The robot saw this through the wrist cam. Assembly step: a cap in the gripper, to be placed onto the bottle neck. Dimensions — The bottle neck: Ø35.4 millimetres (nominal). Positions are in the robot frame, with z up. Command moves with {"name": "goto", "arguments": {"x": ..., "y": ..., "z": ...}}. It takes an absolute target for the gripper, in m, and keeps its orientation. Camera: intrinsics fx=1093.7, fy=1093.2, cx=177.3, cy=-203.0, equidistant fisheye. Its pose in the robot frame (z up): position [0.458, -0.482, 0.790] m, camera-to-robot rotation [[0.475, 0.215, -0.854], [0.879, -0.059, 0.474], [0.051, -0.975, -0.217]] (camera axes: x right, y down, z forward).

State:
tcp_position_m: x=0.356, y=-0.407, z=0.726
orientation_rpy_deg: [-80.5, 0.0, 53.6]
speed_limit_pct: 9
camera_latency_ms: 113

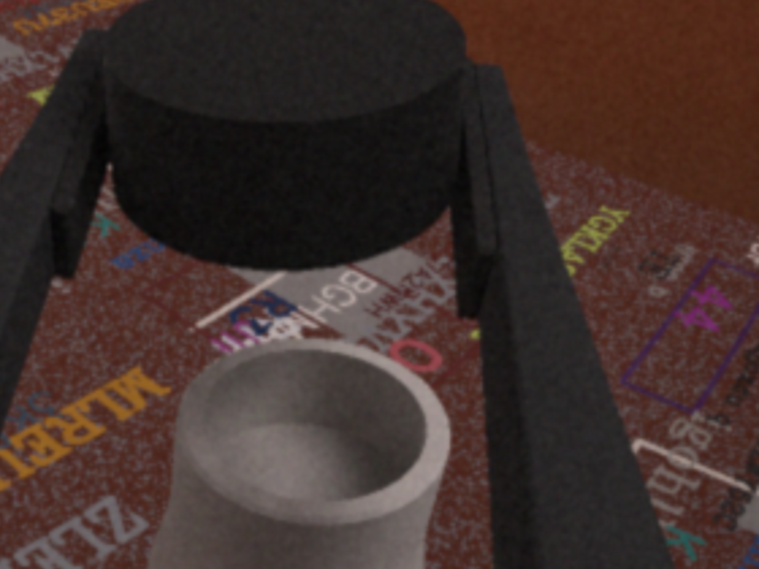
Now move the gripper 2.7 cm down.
{"name": "goto", "arguments": {"x": 0.356, "y": -0.407, "z": 0.699}}

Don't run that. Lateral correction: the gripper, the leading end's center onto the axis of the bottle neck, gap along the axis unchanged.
{"name": "goto", "arguments": {"x": 0.367, "y": -0.405, "z": 0.726}}
